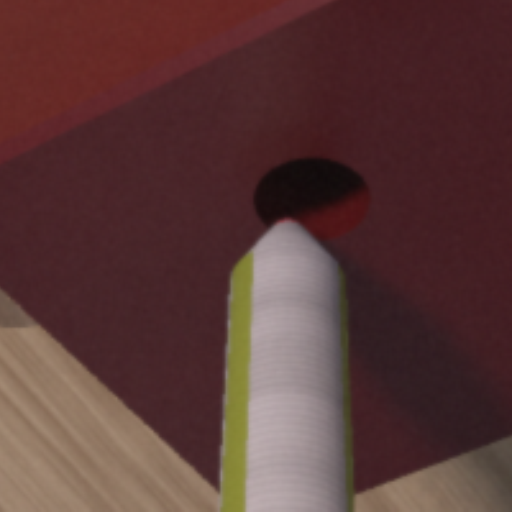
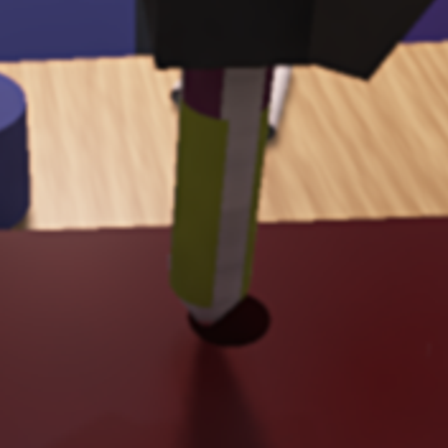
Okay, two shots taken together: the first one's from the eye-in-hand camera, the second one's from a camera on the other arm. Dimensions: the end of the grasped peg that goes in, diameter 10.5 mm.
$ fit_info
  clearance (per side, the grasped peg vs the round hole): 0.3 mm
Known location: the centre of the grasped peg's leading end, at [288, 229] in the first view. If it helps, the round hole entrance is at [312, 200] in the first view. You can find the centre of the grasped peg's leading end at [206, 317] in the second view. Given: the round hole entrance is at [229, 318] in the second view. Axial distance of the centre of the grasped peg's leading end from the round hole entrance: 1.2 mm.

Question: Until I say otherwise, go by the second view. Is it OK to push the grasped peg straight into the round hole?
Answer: Not yet. Move the grasped peg 3.1 mm right and 1.5 mm farther from the camera. Then guide it straight in.
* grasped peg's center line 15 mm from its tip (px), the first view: [287, 368]
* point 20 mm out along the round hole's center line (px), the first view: [314, 390]
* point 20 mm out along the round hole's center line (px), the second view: [242, 192]
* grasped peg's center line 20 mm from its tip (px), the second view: [217, 189]
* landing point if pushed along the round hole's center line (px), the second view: [205, 324]
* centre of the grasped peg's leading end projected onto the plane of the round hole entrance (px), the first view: [288, 219]
